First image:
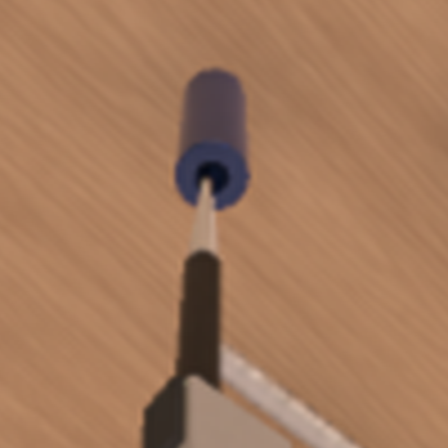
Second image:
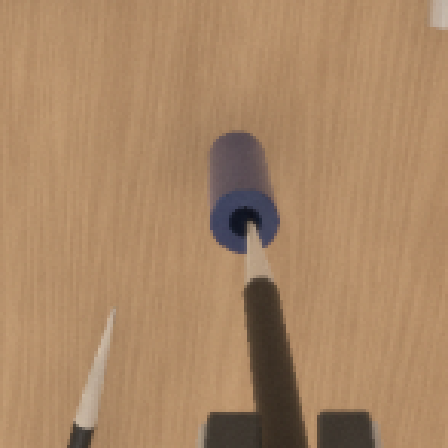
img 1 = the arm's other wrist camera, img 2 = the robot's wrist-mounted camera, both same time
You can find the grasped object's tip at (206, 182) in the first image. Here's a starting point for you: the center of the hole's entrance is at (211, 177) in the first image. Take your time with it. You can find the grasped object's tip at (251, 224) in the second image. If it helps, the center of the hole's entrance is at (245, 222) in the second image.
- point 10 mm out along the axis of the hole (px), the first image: (211, 195)
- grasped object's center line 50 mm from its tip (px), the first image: (201, 289)
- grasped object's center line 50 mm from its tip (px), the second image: (263, 311)
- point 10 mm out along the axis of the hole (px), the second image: (246, 236)
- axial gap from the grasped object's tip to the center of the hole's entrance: 1 mm
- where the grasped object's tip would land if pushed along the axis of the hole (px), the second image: (251, 223)
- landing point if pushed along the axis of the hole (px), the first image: (206, 181)
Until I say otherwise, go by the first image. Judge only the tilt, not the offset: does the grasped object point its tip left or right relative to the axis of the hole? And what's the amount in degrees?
0.0°
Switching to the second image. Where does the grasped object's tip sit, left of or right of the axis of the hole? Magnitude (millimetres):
right, 1 mm
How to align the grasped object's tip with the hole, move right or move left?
left
